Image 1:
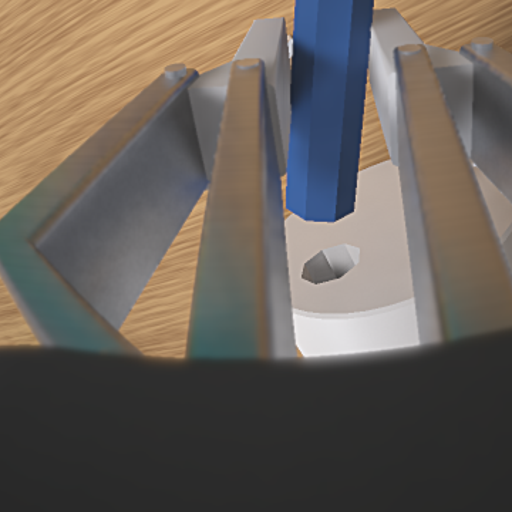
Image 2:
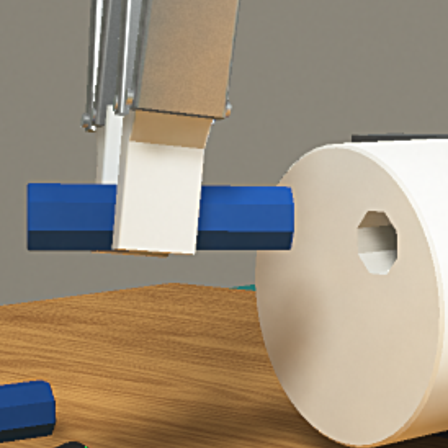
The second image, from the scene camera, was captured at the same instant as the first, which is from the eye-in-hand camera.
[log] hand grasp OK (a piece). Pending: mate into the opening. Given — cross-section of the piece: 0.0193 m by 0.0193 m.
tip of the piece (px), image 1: [319, 204]
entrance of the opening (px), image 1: [330, 263]
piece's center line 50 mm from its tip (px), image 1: [331, 37]
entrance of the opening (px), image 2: [377, 242]
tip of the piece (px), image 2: [289, 218]
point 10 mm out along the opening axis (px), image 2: [351, 245]
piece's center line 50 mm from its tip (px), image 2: [118, 217]
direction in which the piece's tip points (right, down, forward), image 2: [0.93, 0.01, 0.36]
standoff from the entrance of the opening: 27 mm
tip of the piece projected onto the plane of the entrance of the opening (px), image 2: [359, 212]
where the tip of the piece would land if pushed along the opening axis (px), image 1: [354, 272]

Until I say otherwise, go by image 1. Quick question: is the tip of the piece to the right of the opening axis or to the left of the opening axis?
right

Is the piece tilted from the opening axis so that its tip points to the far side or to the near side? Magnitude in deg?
far side, 12°

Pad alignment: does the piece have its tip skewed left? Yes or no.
yes

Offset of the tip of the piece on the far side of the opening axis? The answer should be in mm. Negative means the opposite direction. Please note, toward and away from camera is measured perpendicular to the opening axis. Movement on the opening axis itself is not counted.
-12

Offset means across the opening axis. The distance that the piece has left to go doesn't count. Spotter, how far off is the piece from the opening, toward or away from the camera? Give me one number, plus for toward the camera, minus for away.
+12 mm

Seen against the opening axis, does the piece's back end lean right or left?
right

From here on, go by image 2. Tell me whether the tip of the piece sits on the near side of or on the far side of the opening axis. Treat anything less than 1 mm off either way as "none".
far side

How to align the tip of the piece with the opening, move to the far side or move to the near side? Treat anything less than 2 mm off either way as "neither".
near side
